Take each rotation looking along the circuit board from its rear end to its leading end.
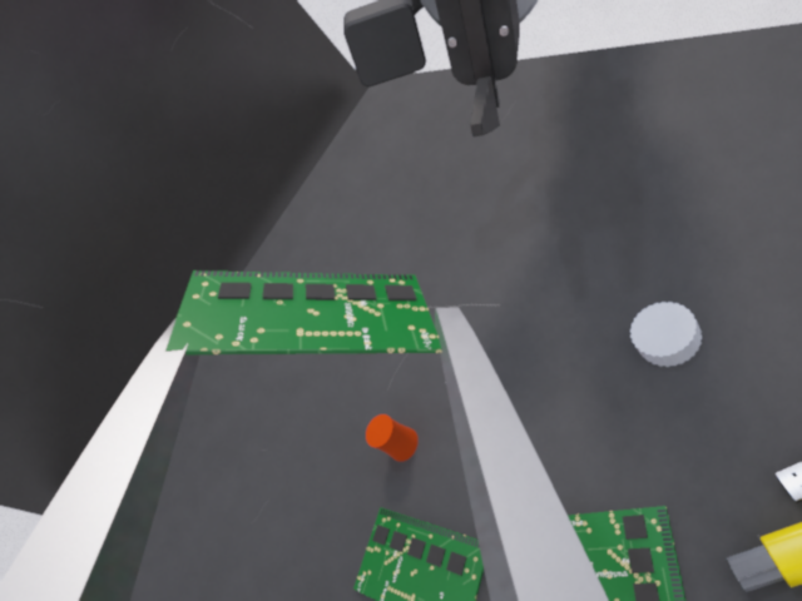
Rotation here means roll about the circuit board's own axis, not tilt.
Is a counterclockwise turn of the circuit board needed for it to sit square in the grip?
Yes
